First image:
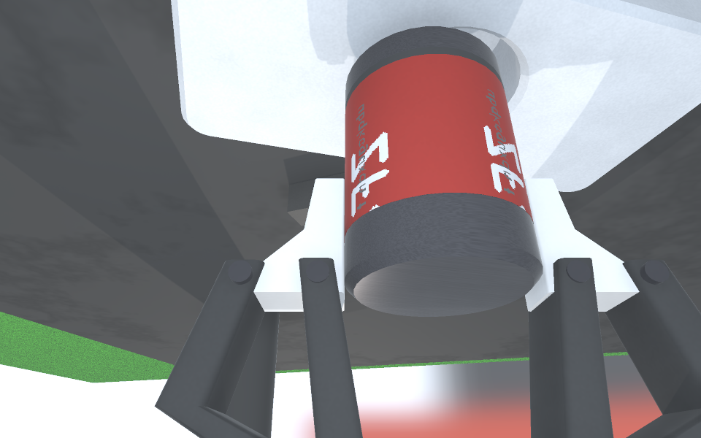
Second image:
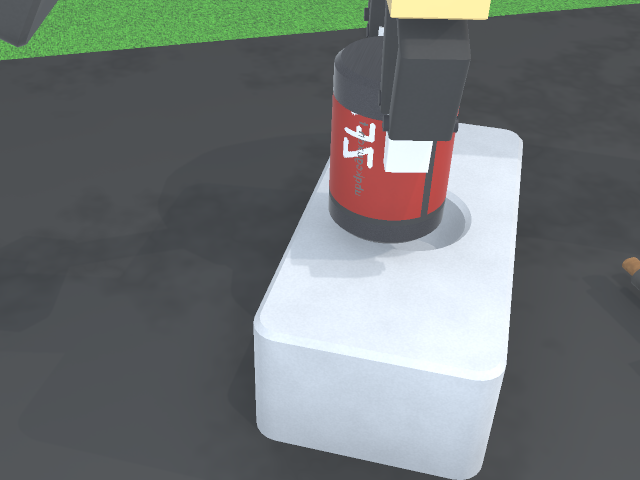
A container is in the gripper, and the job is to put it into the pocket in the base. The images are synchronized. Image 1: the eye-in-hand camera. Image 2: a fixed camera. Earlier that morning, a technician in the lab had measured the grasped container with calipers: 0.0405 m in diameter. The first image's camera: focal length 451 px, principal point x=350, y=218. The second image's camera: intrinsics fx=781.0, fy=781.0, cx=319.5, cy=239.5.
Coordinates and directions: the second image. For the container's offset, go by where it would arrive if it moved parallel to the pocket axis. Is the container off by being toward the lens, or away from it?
Toward the lens, 10.5 mm.
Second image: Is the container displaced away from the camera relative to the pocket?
No
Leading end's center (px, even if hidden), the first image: x=420, y=85
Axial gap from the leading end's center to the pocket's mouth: 6.1 mm
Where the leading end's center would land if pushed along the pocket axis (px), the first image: x=418, y=68
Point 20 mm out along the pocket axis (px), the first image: x=452, y=148
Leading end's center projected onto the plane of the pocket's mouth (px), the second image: x=383, y=226
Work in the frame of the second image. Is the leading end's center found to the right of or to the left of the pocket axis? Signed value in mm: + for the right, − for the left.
-8.1
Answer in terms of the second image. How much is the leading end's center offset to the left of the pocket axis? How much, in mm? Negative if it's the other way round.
8.1
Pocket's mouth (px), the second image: x=407, y=212
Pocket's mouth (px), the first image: x=445, y=94
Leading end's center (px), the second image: x=385, y=212
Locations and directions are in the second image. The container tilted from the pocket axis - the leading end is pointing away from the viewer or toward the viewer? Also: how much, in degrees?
0°
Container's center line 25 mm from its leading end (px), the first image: x=428, y=160
